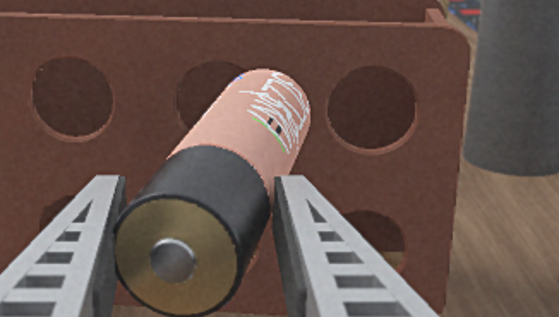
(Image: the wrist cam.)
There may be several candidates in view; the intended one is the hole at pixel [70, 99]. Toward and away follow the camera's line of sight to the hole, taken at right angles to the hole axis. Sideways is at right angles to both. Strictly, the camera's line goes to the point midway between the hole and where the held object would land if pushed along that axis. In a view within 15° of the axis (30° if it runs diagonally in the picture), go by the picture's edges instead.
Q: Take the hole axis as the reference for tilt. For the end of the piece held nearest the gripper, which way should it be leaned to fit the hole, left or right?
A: right

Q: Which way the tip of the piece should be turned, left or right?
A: It should be turned to the left.

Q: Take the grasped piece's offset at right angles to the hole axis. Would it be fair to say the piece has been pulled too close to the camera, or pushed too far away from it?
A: pulled

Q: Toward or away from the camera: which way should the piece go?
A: Away from the camera

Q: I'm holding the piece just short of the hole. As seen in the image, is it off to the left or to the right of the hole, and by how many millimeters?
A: To the right, 37.0 mm

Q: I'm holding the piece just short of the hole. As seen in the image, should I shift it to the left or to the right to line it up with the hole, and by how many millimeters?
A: To the left, 37.0 mm
